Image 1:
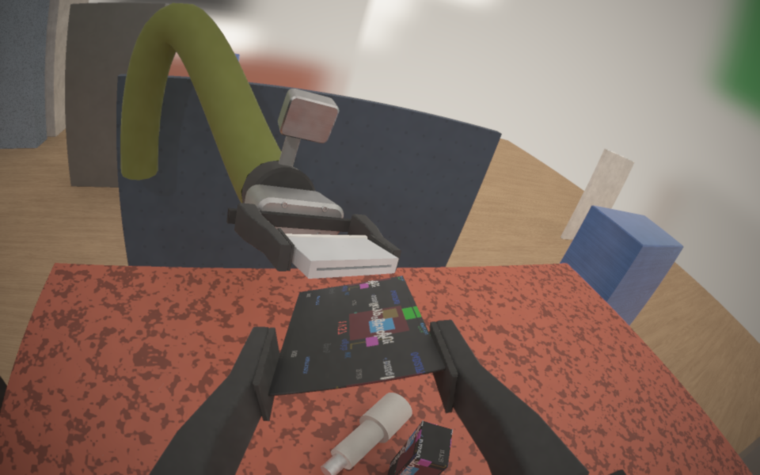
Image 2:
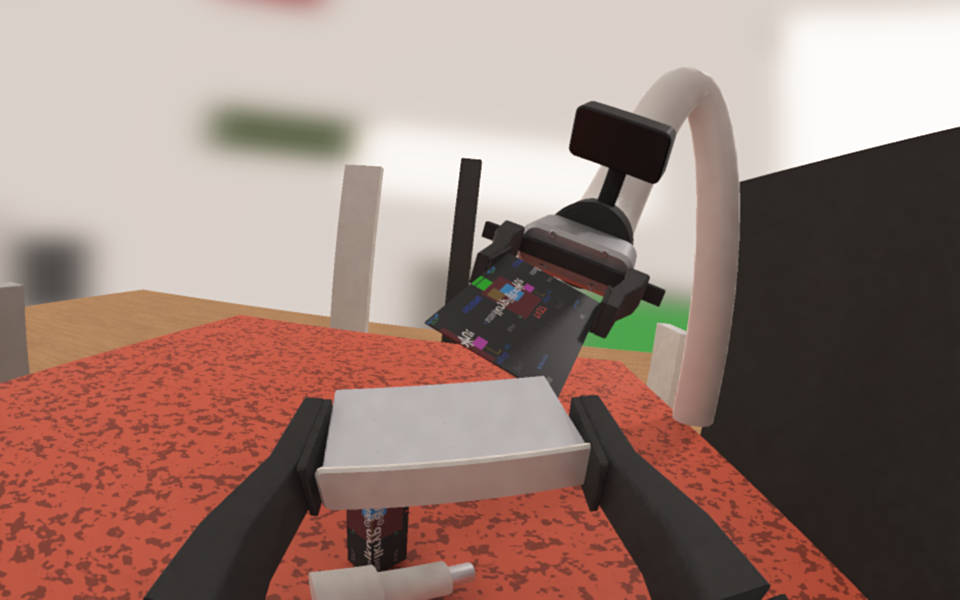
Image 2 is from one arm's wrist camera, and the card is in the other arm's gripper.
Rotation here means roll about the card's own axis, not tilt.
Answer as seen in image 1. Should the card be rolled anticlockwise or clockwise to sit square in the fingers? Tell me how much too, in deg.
clockwise, 8 degrees

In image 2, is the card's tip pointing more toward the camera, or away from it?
toward

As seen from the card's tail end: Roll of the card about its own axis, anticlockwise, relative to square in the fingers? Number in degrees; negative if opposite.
8

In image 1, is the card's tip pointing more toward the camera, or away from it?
away

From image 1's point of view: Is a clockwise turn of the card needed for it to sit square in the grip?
yes
